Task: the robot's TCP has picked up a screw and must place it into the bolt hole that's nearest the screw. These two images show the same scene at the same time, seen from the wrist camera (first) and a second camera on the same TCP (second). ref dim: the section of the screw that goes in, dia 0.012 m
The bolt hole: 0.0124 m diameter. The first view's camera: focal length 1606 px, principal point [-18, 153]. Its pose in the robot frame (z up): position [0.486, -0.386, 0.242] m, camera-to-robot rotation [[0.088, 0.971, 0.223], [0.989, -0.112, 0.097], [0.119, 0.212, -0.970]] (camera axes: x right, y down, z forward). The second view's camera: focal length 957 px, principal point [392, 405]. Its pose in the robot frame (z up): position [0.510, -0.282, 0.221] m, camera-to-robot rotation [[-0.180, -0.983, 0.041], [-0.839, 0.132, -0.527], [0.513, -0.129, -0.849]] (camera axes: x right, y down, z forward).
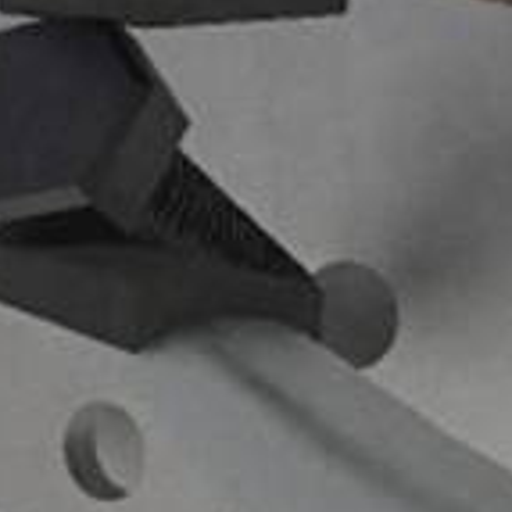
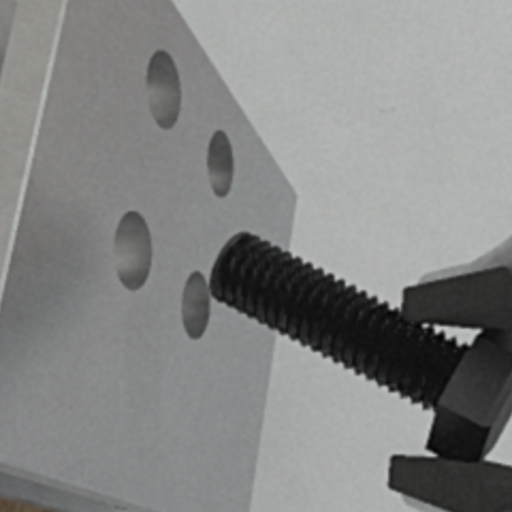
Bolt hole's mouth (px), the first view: [346, 315]
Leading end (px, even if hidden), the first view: [268, 309]
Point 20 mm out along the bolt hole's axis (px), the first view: [258, 326]
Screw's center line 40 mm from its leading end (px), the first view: [80, 149]
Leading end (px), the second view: [230, 264]
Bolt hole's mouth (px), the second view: [133, 251]
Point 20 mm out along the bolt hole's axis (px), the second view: [254, 255]
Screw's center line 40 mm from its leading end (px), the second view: [458, 383]
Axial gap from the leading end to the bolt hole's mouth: 15.6 mm
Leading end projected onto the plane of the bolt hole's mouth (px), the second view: [137, 261]
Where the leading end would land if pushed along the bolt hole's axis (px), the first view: [336, 302]
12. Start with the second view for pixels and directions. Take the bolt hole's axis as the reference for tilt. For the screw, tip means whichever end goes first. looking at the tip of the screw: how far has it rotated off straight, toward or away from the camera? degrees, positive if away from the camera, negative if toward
+4°
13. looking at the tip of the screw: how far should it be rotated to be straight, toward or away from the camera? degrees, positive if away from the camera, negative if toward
-4°
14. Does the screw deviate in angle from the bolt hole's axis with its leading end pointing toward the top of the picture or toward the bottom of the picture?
Up
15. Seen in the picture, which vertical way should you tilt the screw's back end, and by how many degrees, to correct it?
Up, 23°
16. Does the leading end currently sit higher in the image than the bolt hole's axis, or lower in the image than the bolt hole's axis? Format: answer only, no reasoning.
Lower
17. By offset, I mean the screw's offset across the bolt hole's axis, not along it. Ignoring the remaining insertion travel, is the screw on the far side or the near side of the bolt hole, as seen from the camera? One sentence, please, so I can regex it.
It is on the far side.
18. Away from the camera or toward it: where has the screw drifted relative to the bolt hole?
Away from it
